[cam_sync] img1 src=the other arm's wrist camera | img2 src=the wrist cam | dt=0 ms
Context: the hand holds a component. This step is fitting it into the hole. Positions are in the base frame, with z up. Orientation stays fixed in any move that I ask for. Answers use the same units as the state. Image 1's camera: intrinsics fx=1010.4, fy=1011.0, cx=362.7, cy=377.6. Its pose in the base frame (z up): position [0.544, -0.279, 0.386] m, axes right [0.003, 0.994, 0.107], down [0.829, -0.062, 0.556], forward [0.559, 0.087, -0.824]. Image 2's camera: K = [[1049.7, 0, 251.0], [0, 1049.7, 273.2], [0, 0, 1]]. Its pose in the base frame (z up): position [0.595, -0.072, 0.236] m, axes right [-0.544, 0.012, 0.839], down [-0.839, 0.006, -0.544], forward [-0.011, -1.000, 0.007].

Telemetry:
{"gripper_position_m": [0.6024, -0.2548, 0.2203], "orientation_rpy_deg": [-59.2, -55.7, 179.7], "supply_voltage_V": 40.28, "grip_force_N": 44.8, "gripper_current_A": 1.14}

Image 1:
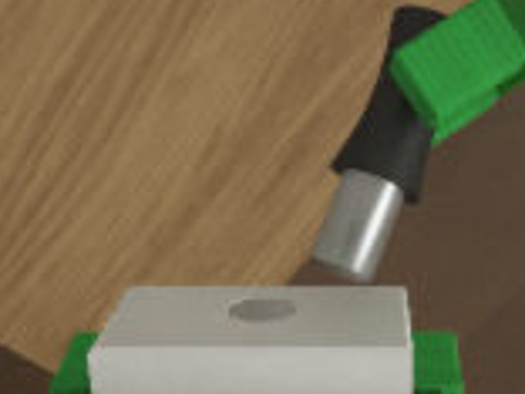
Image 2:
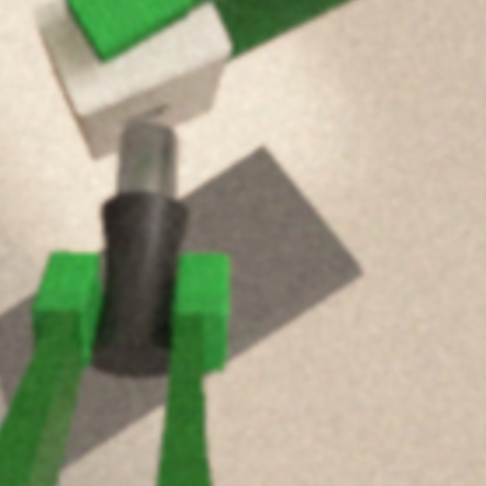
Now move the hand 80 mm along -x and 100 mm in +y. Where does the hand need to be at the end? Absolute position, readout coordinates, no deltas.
[0.5224, -0.1548, 0.2203]
